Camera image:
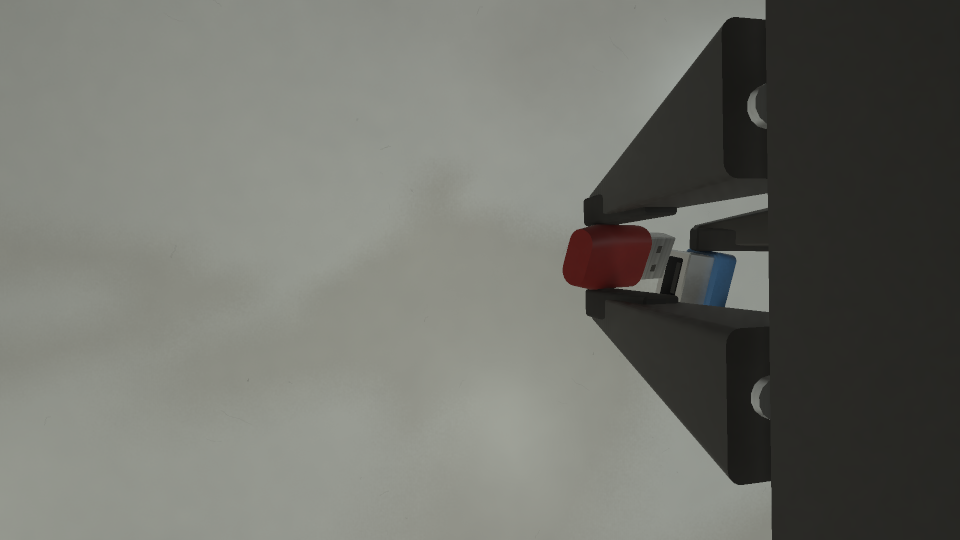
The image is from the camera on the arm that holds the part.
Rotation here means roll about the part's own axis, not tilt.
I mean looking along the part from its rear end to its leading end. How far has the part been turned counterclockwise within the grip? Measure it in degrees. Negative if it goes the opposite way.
-22
